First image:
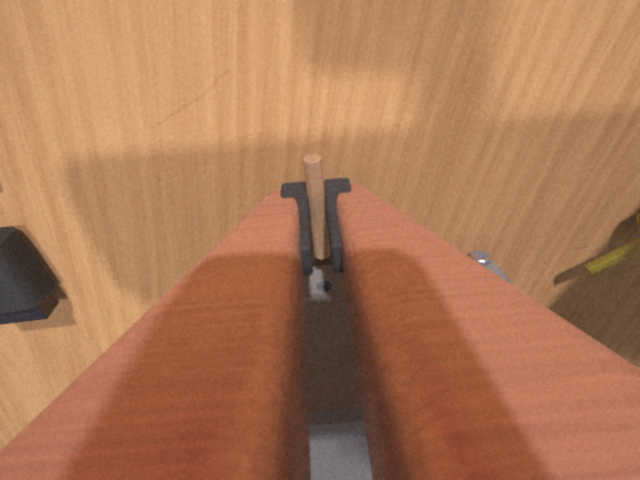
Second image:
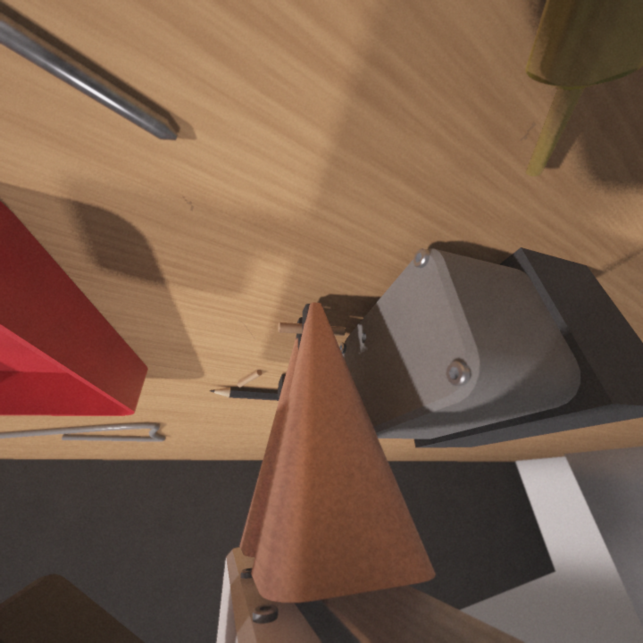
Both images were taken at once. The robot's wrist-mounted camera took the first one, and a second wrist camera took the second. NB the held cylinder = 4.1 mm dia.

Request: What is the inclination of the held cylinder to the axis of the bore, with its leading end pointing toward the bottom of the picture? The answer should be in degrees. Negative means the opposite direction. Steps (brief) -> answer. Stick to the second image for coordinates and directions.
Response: Leading end at [343, 331]
20 mm back along its center line: [298, 328]
If it were straight, that would be at [298, 325]
The difference has a component of 2.7 px toward the bottom of the picture
At about 2.44 px/mm, that's 2.7 / 2.44 = 1.1 mm
Its back end leans asin(1.1 / 20) = 3° that way, so its leading end points toward the top of the picture
=> -3

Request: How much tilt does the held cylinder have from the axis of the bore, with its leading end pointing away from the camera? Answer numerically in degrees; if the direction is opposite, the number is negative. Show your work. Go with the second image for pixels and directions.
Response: Leading end at [343, 331]
20 mm back along its center line: [298, 328]
If it were straight, that would be at [298, 325]
The difference has a component of 0.2 px nearer to the camera
At about 0.51 px/mm, that's 0.2 / 0.51 = 0.4 mm
Its back end leans asin(0.4 / 20) = 1° that way, so its leading end points further from the camera
=> +1

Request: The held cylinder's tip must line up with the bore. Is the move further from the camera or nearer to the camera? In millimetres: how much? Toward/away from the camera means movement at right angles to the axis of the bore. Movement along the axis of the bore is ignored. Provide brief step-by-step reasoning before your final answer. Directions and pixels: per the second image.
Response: The second image: leading end at [343, 331], bore at [363, 338]
The first image: leading end at [322, 254], bore at [324, 285]
Let g be the gap along the axis, d the offset away from the second image's camera, and s the offset downward in the second image
s ≈ -1.7 mm
In the second image it looks 8.6 mm out along the axis: 0.9 g + 0.43 d = 8.6
In the first image it looks 0.1 mm across the axis (right is positive): -0.86 d - 0.51 s = 0.1
Solving: g = 9.1 mm, d = 0.9 mm
=> 0.9 mm nearer

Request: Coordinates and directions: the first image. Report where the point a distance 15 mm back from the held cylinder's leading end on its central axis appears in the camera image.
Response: [317, 207]

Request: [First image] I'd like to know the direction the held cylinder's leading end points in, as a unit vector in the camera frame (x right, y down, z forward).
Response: [0.08, 0.78, 0.62]

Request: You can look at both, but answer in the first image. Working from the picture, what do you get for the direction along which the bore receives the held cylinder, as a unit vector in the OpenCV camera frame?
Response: [0.07, 0.82, 0.57]

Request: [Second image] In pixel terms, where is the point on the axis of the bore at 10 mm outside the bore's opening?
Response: [342, 335]

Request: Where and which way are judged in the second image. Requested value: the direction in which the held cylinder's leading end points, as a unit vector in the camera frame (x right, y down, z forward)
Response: [0.95, 0.07, 0.30]

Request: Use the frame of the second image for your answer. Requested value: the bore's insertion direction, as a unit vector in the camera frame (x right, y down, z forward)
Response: [0.95, 0.13, 0.28]

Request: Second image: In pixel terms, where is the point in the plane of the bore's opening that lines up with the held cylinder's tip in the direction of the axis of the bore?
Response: [363, 333]

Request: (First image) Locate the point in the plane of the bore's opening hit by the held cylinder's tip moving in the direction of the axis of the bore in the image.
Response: [324, 280]

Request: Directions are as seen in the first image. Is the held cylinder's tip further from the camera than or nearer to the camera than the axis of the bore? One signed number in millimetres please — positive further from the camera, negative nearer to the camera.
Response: +2.0

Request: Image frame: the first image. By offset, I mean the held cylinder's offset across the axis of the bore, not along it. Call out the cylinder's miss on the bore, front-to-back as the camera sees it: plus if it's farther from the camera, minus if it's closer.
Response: +2.0 mm
